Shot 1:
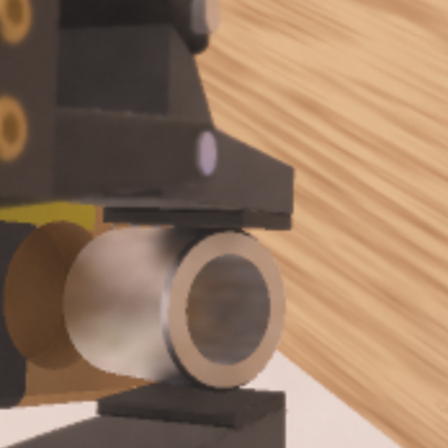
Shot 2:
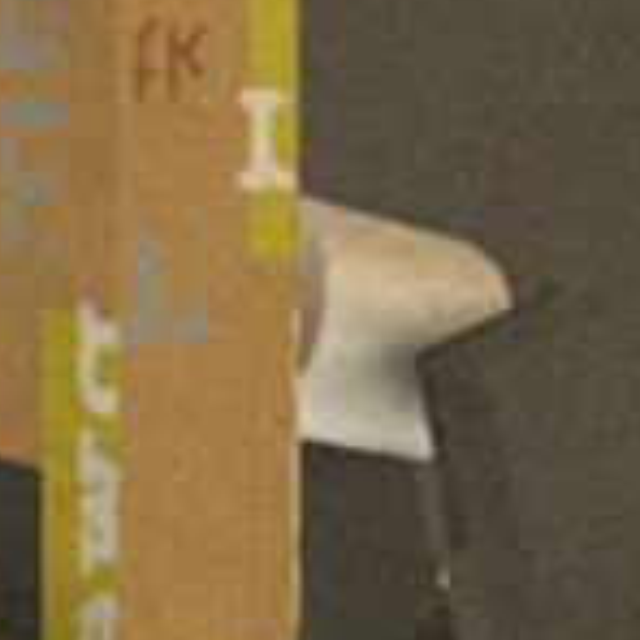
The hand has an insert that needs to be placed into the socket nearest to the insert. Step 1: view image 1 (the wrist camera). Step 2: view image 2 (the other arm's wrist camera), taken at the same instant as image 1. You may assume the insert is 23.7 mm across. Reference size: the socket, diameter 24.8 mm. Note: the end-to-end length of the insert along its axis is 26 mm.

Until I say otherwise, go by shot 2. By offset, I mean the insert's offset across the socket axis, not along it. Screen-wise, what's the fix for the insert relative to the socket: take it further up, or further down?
Take it further down on the screen.

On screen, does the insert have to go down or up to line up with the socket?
Down

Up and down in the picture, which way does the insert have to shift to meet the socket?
Down

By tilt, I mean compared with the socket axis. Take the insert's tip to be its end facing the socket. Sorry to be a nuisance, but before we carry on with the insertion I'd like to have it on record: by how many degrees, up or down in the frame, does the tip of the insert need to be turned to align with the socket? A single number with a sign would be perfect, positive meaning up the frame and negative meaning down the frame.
-13°

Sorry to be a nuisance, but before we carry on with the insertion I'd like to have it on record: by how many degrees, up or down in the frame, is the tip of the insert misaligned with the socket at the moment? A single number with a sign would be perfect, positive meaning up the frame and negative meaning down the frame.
+13°

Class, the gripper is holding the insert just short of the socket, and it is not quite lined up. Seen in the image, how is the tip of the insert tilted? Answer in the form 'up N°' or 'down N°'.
up 13°
